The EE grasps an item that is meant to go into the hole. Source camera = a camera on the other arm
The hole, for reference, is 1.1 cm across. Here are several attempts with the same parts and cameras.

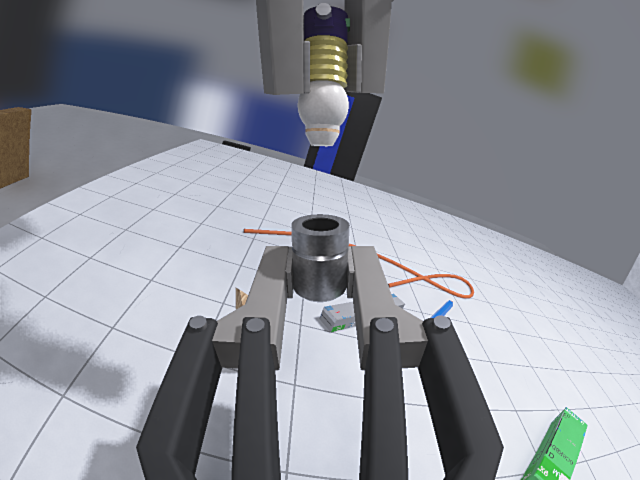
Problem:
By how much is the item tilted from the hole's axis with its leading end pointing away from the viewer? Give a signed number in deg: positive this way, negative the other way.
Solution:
-12
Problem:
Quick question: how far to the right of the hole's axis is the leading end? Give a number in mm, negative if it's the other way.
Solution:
+0.1
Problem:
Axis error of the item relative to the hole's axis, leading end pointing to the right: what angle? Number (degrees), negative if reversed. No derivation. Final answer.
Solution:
-1
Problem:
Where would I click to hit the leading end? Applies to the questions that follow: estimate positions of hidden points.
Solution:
[321, 145]
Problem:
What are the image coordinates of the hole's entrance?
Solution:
[320, 224]

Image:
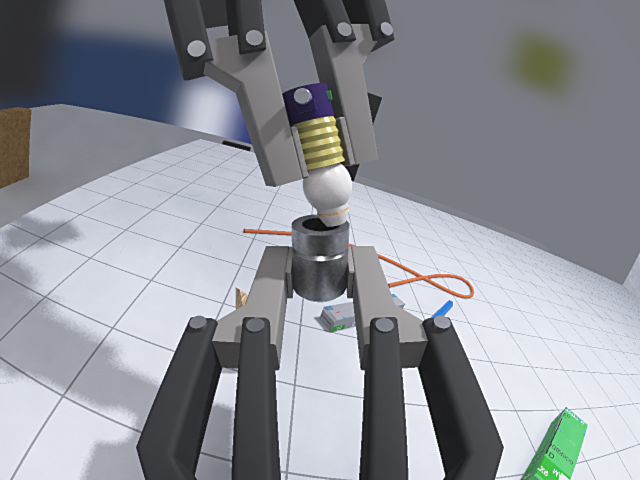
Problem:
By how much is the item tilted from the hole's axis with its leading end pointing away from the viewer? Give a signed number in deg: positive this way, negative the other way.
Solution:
-7
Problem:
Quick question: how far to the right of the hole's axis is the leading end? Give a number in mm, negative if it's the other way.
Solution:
+4.7
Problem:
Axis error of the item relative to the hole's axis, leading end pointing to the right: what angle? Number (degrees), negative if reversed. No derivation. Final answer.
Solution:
+14
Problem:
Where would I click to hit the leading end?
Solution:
[335, 223]
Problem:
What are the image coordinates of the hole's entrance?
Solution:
[320, 224]

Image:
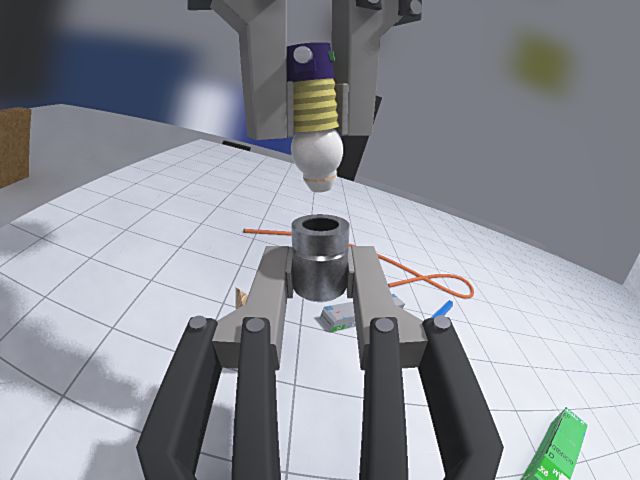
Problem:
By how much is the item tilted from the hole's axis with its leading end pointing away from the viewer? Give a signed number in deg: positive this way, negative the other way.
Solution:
+3
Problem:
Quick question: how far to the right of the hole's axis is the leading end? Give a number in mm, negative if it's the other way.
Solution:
+0.1
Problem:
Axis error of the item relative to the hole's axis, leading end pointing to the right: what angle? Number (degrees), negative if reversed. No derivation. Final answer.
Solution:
+6
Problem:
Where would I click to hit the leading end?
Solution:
[321, 188]
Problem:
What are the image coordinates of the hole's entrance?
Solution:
[320, 224]

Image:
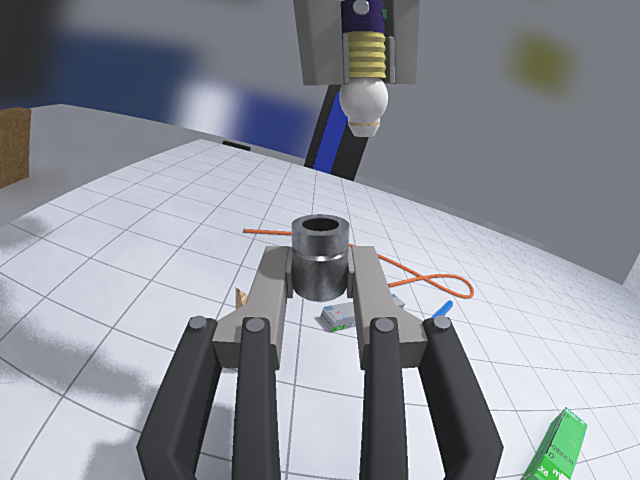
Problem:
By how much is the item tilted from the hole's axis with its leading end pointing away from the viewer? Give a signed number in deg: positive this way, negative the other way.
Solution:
+5
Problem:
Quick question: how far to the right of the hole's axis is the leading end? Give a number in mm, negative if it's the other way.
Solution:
+12.6
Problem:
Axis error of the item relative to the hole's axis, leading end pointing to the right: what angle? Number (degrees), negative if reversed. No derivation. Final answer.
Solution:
+3
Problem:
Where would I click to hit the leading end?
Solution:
[364, 135]
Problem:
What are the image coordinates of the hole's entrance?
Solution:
[320, 224]

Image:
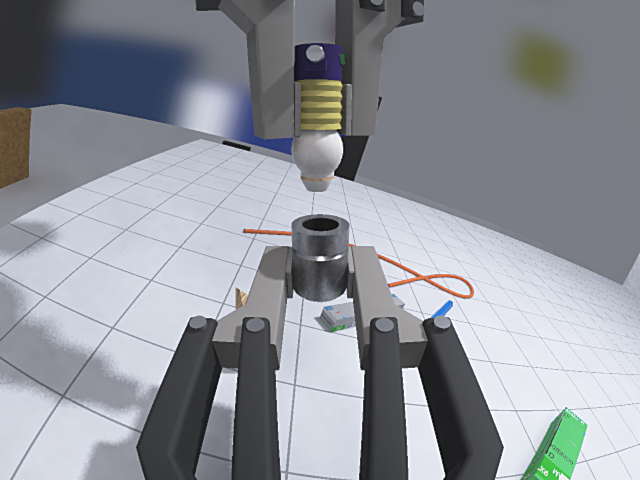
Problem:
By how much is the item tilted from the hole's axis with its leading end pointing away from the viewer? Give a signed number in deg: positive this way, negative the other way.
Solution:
0
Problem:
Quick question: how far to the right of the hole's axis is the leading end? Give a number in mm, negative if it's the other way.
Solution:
-1.2
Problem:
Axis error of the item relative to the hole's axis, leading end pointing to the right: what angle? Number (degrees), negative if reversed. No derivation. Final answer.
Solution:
0
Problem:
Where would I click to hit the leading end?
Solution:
[316, 189]
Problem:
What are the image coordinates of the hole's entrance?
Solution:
[320, 224]
